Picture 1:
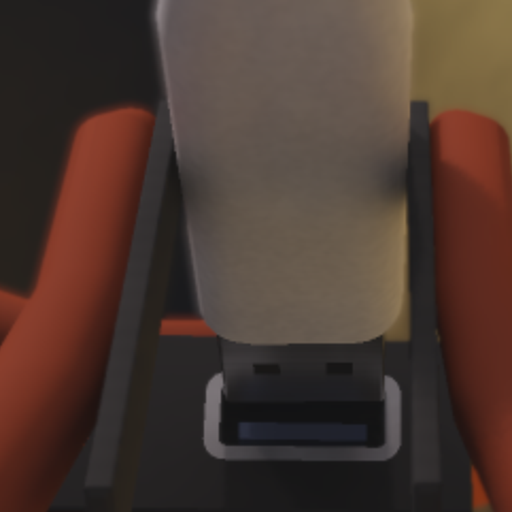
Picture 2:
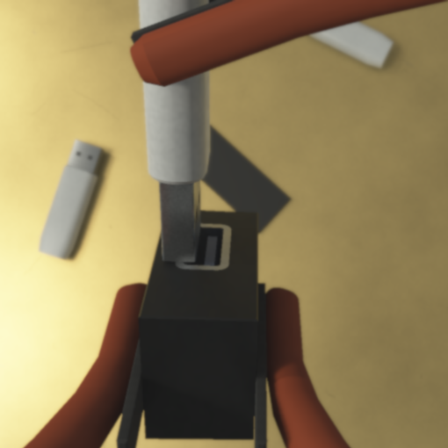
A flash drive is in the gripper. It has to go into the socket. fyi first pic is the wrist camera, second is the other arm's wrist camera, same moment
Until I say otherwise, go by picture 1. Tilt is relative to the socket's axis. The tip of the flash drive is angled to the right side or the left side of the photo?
It is angled to the right side.
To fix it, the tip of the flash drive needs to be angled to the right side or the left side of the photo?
It needs to be angled to the left side.
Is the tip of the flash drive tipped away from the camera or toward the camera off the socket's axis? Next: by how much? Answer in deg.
0°
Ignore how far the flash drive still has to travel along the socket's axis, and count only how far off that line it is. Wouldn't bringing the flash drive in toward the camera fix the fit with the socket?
Yes
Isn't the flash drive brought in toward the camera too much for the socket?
No
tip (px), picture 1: [305, 376]
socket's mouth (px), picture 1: [303, 416]
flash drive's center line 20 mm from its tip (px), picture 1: [298, 242]
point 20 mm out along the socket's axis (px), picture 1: [310, 287]
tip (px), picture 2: [182, 241]
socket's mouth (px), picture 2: [204, 245]
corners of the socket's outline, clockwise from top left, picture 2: [190, 226], [223, 228], [220, 266], [183, 265]
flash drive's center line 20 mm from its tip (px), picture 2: [178, 105]
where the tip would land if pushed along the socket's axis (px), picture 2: [182, 244]
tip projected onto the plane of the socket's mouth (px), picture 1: [305, 378]
